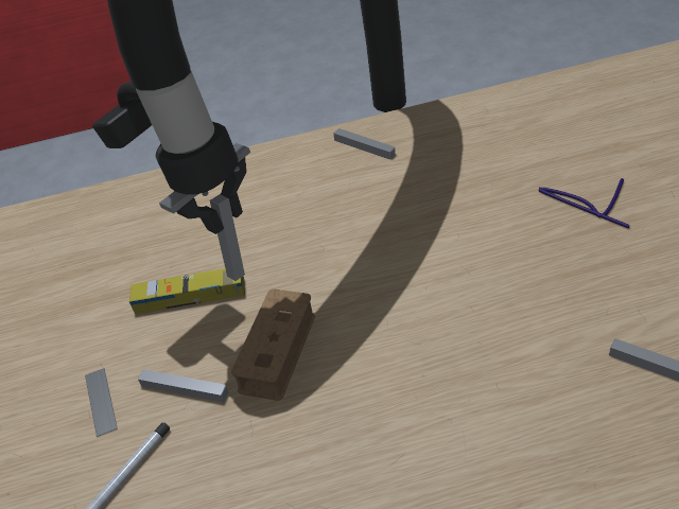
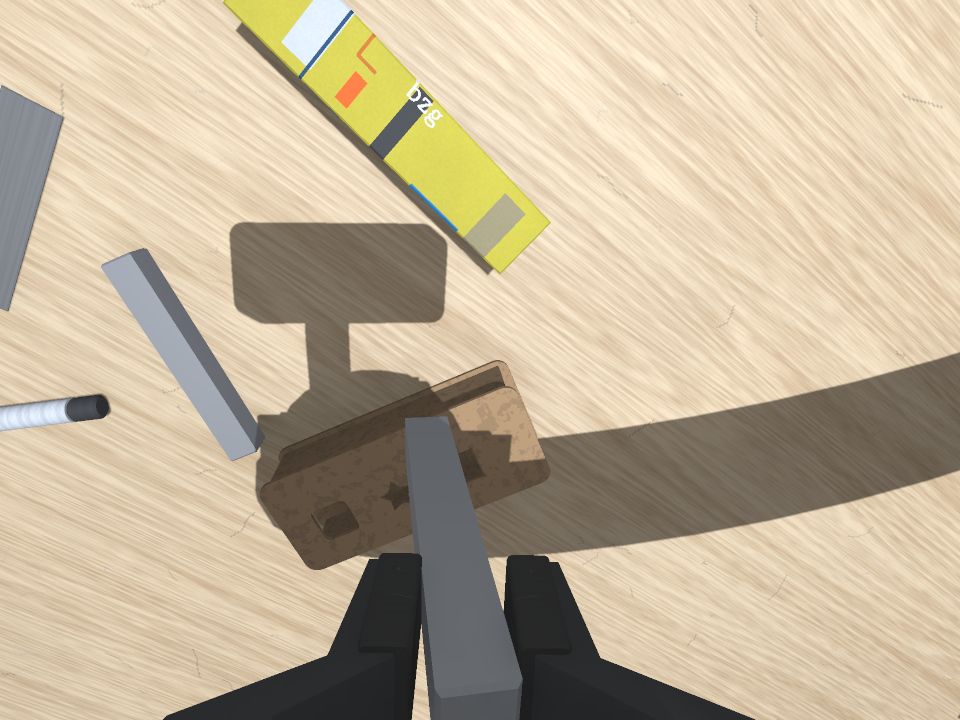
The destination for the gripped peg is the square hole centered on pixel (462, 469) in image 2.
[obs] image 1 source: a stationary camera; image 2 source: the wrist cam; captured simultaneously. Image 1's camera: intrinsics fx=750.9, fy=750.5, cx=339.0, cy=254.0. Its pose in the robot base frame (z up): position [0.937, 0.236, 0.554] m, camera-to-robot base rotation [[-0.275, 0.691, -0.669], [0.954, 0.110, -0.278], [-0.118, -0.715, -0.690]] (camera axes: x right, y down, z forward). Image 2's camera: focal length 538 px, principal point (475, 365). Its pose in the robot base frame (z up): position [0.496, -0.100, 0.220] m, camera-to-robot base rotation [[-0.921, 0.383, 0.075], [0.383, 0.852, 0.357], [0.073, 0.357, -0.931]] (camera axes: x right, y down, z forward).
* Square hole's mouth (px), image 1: (283, 315)
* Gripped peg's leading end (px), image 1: (236, 276)
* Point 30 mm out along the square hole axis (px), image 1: (277, 293)
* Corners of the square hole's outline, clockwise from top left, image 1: (279, 309), (292, 311), (287, 321), (274, 319)
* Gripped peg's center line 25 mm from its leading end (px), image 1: (231, 254)
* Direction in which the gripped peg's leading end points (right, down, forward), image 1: [0.08, 0.78, 0.62]
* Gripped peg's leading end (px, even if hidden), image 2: (425, 435)
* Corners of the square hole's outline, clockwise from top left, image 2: (439, 462), (471, 449), (484, 476), (453, 489)
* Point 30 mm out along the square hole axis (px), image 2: (466, 520)
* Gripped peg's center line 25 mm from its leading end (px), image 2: (434, 483)
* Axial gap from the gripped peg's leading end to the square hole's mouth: 41 mm
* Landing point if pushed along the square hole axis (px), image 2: (427, 377)
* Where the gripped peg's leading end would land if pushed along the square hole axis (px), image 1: (245, 306)
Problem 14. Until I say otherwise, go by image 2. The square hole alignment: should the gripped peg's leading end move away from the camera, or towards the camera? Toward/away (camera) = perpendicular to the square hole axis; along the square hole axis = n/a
Away
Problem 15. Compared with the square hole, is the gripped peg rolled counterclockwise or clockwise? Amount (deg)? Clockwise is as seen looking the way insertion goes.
25 degrees clockwise
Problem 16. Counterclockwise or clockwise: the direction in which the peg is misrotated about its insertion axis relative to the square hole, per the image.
clockwise
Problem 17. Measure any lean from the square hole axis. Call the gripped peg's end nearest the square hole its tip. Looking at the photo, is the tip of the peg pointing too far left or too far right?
It's pointing too far left.
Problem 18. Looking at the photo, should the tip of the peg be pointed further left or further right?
It should be pointed further right.
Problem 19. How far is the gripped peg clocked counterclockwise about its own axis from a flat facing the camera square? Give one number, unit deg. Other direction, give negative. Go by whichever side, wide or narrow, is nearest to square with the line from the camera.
-10
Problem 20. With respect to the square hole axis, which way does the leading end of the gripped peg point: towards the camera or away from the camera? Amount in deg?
2 degrees away
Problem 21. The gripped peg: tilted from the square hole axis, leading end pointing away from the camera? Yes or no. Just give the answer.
Yes
